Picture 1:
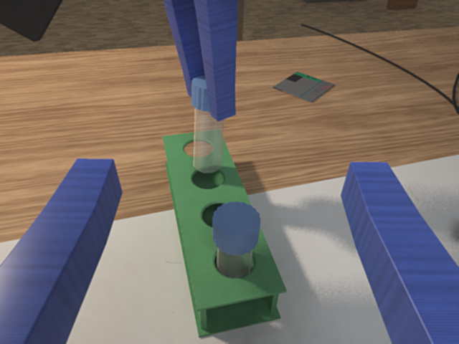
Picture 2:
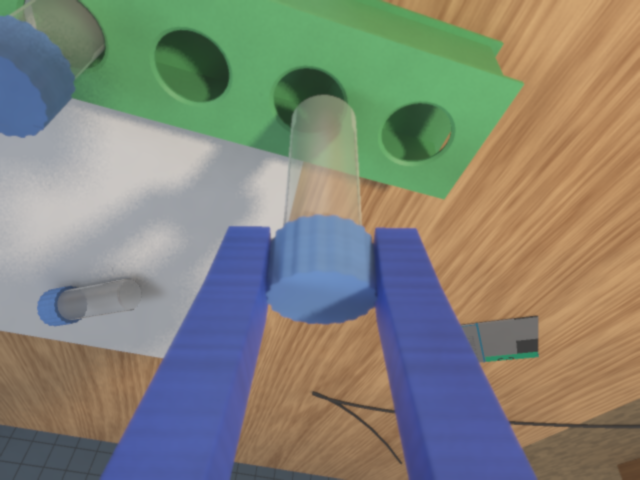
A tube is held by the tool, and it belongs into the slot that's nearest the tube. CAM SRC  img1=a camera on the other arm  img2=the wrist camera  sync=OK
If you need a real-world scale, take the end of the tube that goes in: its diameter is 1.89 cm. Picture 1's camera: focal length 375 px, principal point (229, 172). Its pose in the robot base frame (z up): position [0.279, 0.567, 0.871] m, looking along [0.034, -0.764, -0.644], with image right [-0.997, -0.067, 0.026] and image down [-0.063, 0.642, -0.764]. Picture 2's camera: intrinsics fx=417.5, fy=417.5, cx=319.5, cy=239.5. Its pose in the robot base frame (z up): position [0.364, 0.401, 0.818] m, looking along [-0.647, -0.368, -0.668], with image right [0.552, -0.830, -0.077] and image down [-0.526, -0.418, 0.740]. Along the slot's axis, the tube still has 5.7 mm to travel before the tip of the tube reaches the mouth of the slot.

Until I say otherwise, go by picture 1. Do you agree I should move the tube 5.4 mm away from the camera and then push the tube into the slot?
No. That move goes the wrong way. Swing the tube's tail end 3° left and 6° toward the camera, pivoting on its leading end. Shift the tube 5.4 mm toward the camera. Then guide it straight in.
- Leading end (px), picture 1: (207, 166)
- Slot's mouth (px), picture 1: (208, 177)
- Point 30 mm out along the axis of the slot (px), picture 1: (207, 141)
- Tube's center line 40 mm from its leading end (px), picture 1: (209, 113)
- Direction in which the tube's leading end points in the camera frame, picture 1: [-0.08, 0.82, 0.56]
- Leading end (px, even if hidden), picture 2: (323, 120)
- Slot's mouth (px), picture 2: (308, 104)
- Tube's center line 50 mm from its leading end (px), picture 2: (322, 260)
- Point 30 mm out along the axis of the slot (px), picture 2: (297, 165)
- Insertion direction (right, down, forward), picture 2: [0.08, -0.74, 0.67]
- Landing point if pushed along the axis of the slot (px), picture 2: (325, 110)
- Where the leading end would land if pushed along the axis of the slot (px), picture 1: (207, 172)
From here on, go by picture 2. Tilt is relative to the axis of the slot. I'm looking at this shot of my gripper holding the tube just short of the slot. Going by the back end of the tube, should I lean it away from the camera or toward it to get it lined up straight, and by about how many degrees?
Toward the camera, 5°
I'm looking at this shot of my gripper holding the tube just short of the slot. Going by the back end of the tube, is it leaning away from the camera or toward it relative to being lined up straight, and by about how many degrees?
Away from the camera, 5°
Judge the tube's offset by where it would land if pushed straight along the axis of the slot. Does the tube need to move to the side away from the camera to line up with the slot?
No
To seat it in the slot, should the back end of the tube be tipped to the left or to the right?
left
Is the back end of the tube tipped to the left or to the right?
right
